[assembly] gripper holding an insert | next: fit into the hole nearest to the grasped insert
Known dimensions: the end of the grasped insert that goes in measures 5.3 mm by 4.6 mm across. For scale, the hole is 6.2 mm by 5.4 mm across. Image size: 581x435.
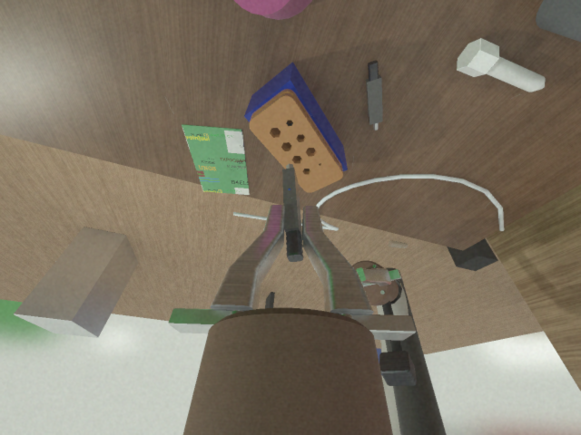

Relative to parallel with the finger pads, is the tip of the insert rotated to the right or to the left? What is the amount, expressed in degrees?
Left, 4°

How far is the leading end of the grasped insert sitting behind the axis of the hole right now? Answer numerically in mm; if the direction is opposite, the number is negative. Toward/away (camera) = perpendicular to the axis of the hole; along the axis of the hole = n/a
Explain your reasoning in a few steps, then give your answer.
Tip at (289,166), hole at (289,123)
Gap along the axis ≈ 63.8 mm
Pushed straight in, it lands at (293,119)
Its miss has a component of 4.2 px toward the viewer
Scale that way ≈ 1.14 px/mm
Offset = 4.2 / 1.14 = 3.7 mm
Answer: -3.7

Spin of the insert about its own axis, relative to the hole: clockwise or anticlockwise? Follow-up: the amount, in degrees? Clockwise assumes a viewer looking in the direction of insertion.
Hard to tell from this view: somewhere between 47° clockwise and 8° clockwise. I'd look again from closer, or from another side.

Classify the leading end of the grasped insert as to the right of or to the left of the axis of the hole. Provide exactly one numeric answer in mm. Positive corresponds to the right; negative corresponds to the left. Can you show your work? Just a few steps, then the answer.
Tip at (289,166), hole at (289,123)
Gap along the axis ≈ 63.8 mm
Pushed straight in, it lands at (293,119)
Its miss has a component of 3.8 px to the right
Scale that way ≈ 1.18 px/mm
Offset = 3.8 / 1.18 = 3.2 mm
Answer: 3.2

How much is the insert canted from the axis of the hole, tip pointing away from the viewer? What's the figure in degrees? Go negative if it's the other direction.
-4

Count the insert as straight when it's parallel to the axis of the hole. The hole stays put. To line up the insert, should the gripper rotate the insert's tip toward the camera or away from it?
Rotate the tip 4° away from the camera.

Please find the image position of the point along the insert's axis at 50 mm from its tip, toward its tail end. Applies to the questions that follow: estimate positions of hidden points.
(293,230)

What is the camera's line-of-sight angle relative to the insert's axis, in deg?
42°

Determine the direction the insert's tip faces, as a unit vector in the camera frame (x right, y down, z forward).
[-0.04, -0.82, 0.58]

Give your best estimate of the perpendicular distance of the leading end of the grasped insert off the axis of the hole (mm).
4.9 mm
